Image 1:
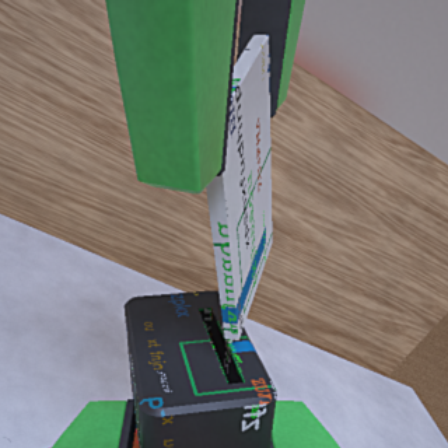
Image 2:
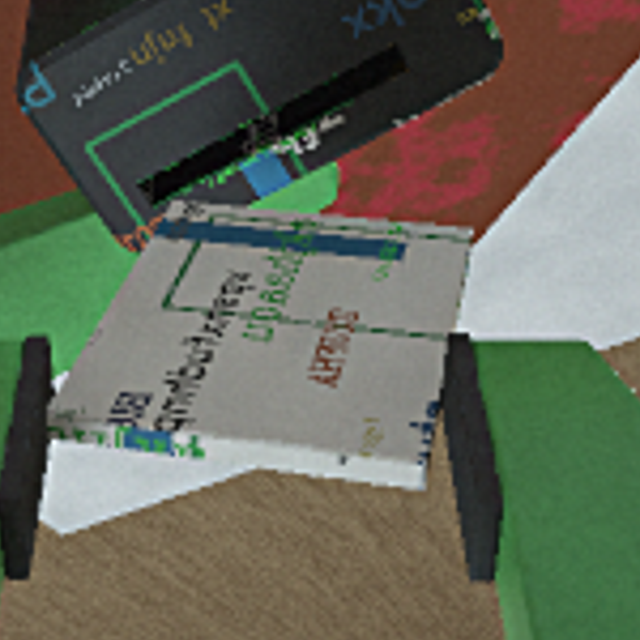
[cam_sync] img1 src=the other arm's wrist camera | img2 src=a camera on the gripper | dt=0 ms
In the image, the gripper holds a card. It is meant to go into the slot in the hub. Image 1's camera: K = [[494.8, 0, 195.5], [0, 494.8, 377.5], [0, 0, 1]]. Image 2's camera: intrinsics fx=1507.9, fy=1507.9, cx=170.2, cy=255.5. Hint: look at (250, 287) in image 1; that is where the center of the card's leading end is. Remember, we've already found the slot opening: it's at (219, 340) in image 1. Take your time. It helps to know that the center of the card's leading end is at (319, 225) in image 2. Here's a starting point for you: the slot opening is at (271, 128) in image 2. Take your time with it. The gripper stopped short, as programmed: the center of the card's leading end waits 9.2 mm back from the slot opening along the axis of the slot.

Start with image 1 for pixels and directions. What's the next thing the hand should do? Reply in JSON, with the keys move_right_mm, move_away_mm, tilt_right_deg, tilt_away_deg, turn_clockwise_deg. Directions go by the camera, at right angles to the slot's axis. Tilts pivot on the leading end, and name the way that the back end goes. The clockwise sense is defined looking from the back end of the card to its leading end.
{"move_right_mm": -4.8, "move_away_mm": -2.1, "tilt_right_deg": 7, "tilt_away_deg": 15, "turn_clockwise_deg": -29}
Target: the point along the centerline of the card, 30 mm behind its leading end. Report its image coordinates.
(238, 91)
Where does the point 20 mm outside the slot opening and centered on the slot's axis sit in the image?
(223, 226)
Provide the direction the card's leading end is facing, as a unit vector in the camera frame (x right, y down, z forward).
[0.13, 0.63, 0.77]
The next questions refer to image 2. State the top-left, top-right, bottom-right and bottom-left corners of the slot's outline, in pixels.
(139, 184), (395, 46), (409, 70), (154, 206)
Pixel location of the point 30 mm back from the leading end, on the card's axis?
(236, 433)
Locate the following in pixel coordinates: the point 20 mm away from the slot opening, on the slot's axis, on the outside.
(293, 249)
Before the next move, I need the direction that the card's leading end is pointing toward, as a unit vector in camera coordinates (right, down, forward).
[0.26, -0.45, 0.85]
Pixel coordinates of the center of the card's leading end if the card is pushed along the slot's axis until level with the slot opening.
(308, 171)
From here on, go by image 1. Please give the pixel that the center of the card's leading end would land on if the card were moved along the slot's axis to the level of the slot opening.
(247, 335)
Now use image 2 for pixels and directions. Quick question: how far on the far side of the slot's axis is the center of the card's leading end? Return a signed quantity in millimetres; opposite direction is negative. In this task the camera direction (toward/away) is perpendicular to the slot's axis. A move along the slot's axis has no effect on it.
4.7
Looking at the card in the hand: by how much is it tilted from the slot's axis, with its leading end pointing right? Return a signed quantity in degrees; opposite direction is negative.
15
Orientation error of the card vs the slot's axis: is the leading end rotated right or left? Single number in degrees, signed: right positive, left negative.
15
